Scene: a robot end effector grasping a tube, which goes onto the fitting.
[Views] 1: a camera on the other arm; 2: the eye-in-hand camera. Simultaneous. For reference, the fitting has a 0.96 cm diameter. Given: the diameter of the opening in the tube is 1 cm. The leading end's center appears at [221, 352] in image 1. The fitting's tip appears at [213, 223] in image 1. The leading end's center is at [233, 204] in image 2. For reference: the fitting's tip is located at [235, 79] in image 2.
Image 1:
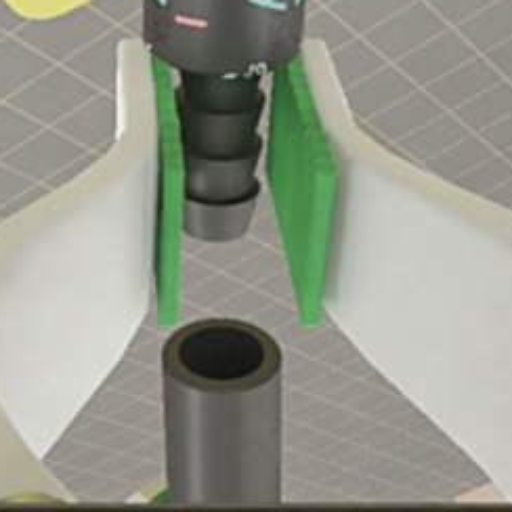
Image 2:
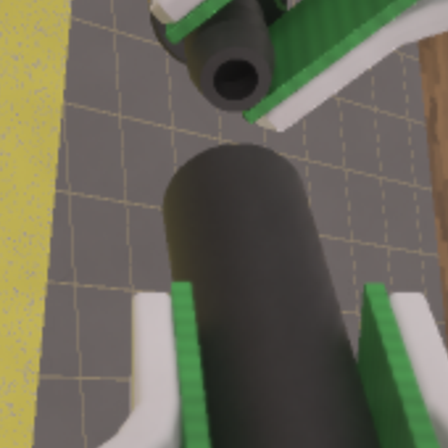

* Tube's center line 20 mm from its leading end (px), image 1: [223, 487]
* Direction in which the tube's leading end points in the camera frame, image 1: [-0.06, -0.92, -0.38]
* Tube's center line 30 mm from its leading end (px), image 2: [276, 397]
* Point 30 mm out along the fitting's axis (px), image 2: [267, 213]
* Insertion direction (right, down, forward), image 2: [-0.02, -0.50, 0.87]
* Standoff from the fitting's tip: 20 mm
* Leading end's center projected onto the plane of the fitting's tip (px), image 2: [216, 119]
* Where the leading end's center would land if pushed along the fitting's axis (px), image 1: [228, 203]
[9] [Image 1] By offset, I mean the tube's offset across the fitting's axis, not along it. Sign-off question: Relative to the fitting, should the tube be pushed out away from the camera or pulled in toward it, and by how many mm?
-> In toward the camera, 5 mm
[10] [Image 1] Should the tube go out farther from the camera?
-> No
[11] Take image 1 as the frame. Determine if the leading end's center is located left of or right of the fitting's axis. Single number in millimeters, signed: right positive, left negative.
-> 2
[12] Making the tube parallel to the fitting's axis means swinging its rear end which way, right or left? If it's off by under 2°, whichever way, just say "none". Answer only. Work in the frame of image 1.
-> Left
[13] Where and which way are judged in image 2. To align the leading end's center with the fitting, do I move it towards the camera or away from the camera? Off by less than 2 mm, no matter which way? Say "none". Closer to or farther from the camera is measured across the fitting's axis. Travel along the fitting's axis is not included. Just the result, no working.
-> Towards
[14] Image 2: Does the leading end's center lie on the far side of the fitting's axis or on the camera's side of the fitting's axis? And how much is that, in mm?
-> Far side, 4 mm
